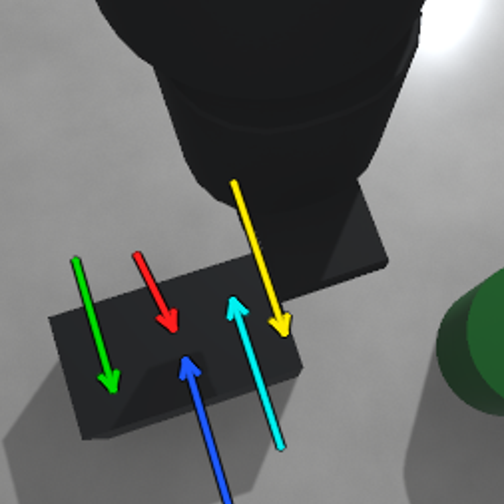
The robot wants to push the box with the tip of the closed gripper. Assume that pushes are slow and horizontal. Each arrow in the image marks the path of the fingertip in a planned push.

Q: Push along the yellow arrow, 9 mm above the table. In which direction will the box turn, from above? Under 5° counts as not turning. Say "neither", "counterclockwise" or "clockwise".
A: clockwise
